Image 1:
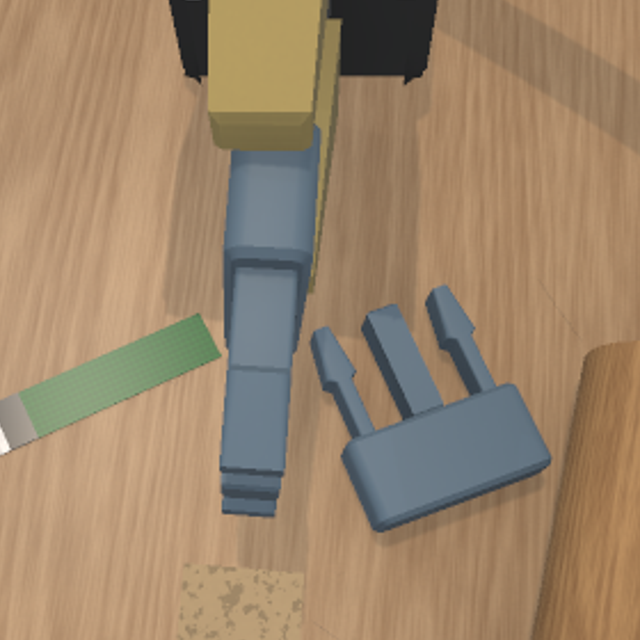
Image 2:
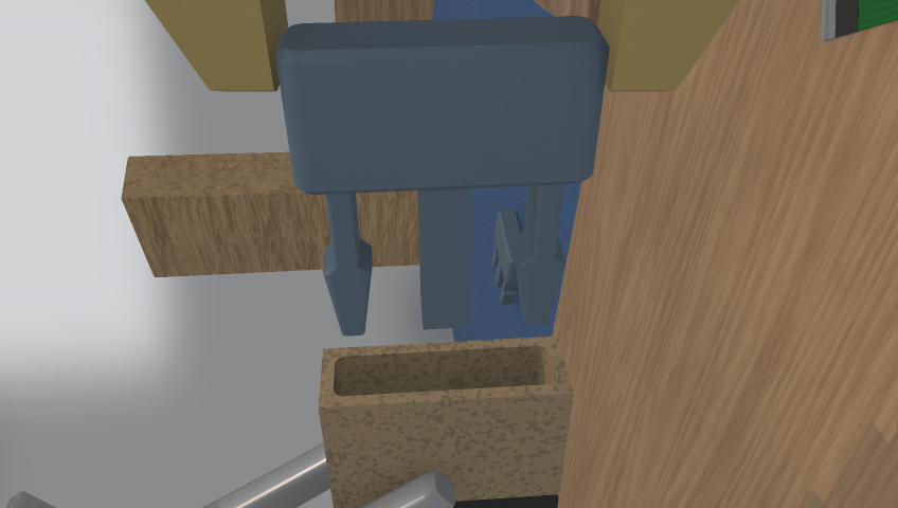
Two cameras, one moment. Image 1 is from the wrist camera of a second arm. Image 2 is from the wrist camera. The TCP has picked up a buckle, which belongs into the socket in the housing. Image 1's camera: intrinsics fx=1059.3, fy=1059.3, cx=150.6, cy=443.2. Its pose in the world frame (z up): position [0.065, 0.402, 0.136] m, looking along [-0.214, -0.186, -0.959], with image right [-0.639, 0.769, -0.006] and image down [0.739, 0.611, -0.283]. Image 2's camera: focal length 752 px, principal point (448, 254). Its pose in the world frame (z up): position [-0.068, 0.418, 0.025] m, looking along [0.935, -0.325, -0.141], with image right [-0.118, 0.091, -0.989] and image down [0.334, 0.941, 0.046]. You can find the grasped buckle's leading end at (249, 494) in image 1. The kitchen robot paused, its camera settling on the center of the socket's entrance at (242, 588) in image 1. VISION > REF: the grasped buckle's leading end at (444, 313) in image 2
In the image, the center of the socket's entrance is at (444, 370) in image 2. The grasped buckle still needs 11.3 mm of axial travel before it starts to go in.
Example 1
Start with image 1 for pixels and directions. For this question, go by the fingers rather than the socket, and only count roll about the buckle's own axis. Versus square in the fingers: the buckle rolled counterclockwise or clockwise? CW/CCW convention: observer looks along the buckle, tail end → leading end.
counterclockwise
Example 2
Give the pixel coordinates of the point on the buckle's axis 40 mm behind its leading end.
(272, 192)
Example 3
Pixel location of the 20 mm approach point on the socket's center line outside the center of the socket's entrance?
(254, 425)
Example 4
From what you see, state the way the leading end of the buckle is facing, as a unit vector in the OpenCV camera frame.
[-0.10, 0.97, -0.24]
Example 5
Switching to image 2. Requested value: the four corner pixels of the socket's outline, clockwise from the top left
(335, 356), (547, 345), (557, 383), (332, 396)
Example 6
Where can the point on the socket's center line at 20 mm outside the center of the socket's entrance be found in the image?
(443, 264)
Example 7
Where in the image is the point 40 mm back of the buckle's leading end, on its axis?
(442, 38)
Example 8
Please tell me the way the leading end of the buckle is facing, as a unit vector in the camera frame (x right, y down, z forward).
[0.00, 0.80, 0.60]
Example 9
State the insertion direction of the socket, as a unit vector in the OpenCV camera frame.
[0.00, 0.80, 0.60]
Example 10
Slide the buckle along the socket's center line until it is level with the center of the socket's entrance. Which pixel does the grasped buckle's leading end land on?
(444, 370)
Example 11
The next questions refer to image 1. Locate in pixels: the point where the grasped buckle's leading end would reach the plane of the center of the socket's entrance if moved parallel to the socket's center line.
(242, 588)
